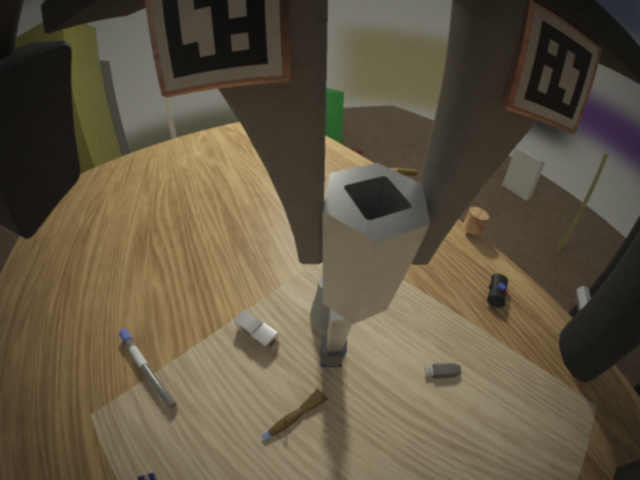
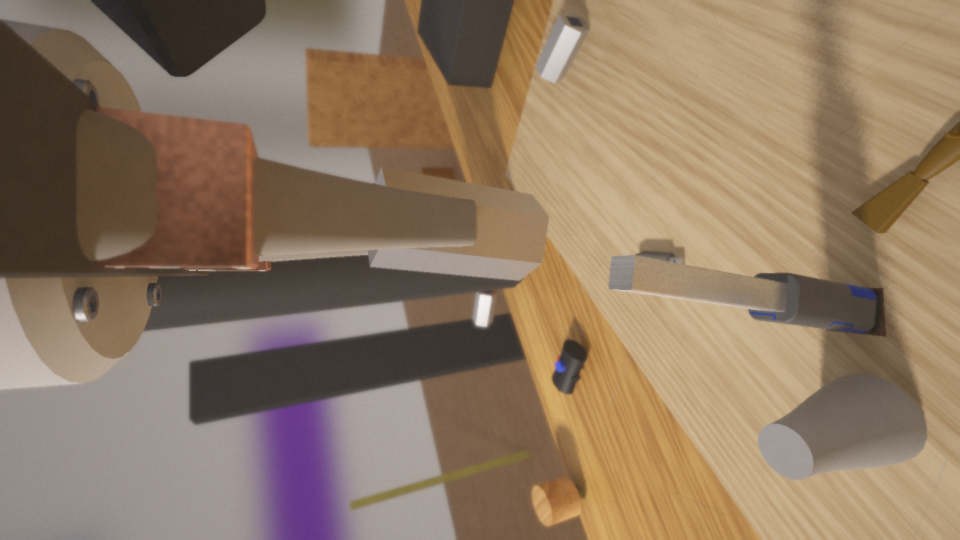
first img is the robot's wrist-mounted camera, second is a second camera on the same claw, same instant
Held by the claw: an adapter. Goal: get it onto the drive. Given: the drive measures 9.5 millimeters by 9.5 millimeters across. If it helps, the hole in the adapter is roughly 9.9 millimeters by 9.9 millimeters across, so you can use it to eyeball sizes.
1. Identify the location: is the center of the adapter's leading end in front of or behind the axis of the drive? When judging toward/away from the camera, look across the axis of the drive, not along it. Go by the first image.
in front

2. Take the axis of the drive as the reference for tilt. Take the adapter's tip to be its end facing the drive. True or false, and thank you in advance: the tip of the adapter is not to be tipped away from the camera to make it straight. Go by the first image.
False

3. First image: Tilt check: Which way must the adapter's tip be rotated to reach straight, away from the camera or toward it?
The tip must be rotated 2.0° away from the camera.

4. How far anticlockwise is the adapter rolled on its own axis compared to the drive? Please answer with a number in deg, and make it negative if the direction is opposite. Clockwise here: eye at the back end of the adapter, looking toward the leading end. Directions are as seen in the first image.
+22.4
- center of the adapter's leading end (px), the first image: [356, 290]
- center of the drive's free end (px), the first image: [342, 309]
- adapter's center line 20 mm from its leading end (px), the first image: [365, 252]
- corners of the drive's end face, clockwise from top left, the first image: [331, 299], [353, 299], [354, 320], [331, 320]
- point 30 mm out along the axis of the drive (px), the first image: [350, 275]
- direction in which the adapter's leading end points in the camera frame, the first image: [0.01, 0.62, 0.79]
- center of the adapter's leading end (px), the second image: [526, 238]
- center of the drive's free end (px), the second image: [621, 272]
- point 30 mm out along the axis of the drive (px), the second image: [526, 257]
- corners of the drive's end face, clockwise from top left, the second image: [611, 256], [635, 254], [631, 290], [608, 289]
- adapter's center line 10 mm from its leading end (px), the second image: [491, 233]
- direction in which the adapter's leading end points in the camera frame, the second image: [0.91, 0.09, 0.40]
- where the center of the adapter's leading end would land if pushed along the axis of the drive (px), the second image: [619, 254]
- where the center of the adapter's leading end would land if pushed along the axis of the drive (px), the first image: [346, 321]
